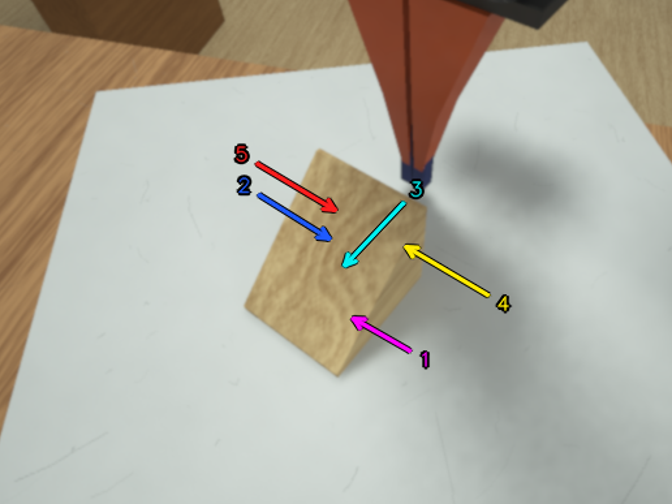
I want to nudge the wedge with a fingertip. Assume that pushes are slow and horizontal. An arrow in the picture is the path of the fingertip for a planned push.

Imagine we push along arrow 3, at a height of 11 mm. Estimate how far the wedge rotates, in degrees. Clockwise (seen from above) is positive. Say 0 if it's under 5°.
0
